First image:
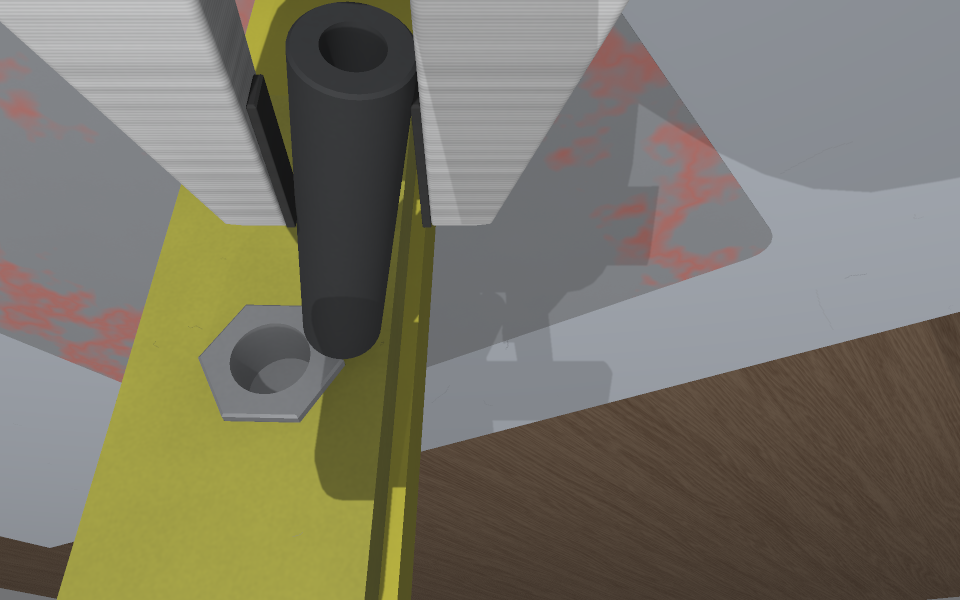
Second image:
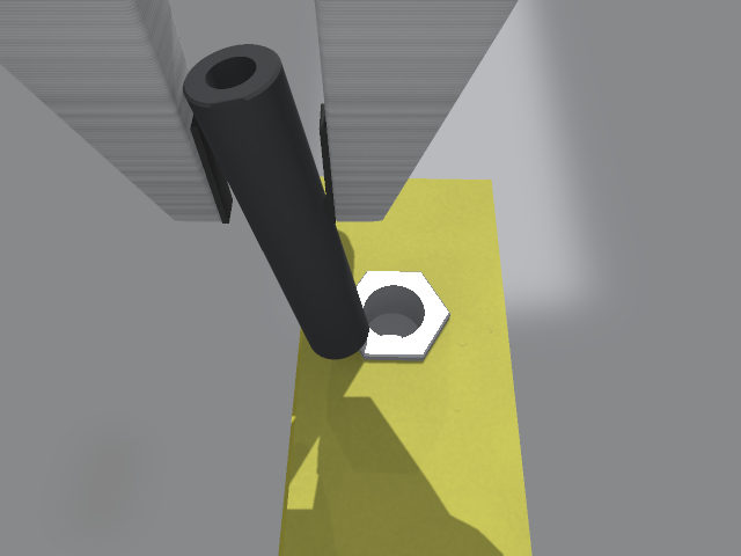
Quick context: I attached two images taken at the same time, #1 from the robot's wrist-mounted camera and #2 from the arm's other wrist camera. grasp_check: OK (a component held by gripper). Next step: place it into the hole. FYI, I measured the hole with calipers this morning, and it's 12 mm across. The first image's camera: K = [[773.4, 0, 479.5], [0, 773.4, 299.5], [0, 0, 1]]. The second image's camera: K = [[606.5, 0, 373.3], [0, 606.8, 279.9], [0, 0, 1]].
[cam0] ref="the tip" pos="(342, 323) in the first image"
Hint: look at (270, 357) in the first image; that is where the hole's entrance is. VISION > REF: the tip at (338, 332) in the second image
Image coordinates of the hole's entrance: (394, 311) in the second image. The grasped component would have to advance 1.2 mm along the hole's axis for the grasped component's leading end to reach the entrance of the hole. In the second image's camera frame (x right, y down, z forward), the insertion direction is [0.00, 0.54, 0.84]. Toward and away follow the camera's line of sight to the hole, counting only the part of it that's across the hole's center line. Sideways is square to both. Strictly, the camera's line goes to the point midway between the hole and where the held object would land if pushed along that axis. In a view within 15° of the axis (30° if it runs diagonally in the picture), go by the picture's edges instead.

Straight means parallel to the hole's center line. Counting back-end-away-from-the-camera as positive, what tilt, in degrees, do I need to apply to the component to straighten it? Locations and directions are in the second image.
-5 degrees

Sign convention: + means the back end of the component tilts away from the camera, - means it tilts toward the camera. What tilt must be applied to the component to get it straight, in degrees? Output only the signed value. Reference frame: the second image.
-5

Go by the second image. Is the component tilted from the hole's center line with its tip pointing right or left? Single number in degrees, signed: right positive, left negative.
10

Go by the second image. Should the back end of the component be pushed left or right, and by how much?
Right, 10°

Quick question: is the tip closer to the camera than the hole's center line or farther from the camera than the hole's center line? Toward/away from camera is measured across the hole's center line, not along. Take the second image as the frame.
Closer

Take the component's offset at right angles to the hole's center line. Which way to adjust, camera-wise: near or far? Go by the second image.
Far.

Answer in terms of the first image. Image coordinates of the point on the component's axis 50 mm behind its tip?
(351, 96)

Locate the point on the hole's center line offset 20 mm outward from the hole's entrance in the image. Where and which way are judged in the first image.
(234, 283)

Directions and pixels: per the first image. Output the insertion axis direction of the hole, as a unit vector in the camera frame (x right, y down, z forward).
[0.00, 0.54, 0.84]

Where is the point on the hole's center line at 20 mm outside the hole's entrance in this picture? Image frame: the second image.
(397, 251)

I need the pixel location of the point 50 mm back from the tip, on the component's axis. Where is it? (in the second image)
(249, 117)

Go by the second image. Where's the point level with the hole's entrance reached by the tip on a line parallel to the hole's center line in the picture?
(338, 335)

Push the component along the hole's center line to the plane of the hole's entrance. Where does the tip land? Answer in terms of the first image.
(343, 327)

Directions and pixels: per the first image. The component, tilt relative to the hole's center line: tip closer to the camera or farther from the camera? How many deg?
Farther, 8 degrees
